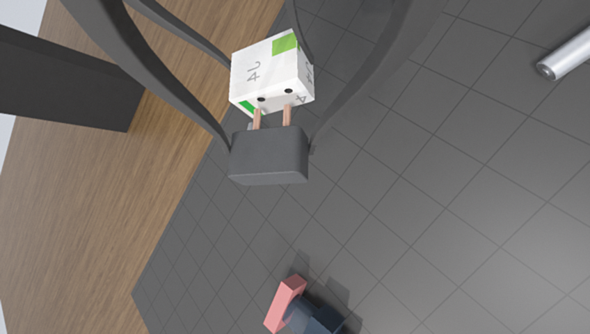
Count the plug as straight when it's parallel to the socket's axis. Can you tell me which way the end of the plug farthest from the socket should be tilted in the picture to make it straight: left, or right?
Right
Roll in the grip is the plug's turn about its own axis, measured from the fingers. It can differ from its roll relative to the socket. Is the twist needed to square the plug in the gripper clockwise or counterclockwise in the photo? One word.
clockwise
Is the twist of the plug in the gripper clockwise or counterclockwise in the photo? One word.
counterclockwise
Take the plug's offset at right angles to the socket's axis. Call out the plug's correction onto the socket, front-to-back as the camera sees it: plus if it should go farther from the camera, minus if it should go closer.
-2 mm
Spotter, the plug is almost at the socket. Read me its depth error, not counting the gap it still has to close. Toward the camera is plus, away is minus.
-2 mm
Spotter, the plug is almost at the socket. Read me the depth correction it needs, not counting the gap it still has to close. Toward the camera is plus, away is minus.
+2 mm
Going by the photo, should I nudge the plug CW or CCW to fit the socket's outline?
Nudge it 9.5° CCW.
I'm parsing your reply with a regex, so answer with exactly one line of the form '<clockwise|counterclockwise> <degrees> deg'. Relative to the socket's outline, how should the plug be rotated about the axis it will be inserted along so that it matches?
counterclockwise 9.5 deg
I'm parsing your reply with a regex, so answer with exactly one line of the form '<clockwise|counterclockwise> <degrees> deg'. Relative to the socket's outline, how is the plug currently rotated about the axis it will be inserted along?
clockwise 9.5 deg
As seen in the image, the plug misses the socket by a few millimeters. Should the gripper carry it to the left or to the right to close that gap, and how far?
To the right, 1 mm
